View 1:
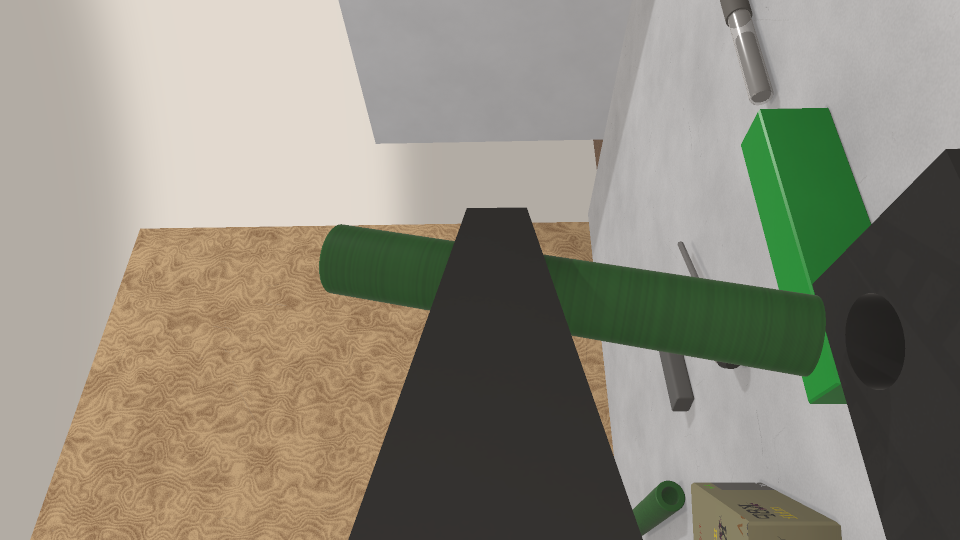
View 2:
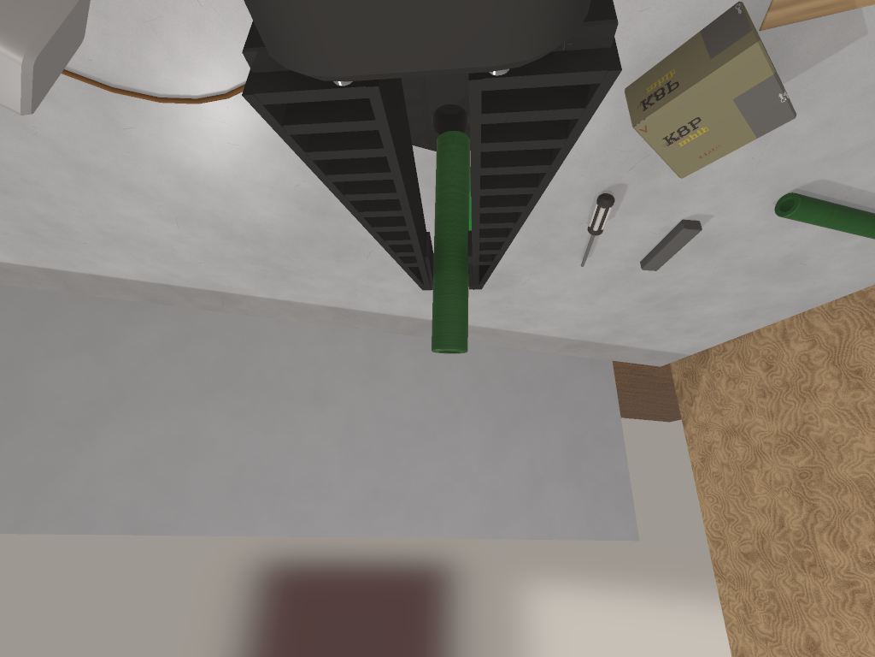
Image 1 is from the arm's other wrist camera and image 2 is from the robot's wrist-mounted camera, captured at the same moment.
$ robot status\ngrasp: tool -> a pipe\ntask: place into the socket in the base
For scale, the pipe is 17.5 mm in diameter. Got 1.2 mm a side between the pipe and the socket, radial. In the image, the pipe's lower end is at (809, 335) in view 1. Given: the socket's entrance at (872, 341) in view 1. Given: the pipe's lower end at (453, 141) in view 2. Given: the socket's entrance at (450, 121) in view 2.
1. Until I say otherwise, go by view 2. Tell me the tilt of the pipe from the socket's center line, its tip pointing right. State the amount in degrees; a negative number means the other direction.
0
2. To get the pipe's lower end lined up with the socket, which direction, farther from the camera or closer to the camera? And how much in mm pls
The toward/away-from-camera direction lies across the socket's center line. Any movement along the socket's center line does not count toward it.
closer, 3 mm
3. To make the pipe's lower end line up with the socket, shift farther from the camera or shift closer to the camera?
closer
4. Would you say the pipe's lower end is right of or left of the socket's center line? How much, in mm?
right, 2 mm
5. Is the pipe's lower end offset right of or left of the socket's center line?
right
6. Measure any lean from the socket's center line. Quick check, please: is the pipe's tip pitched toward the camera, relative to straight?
Yes
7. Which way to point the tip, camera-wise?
Away from the camera.
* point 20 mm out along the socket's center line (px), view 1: (774, 342)
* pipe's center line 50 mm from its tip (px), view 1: (575, 297)
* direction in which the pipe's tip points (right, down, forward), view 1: [0.97, 0.15, -0.21]
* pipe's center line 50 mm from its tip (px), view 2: (451, 232)
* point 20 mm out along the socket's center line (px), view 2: (449, 149)
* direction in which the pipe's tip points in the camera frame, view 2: [0.02, -0.99, 0.16]
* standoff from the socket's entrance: 11 mm
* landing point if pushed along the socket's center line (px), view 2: (453, 126)
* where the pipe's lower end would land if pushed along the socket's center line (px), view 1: (862, 335)
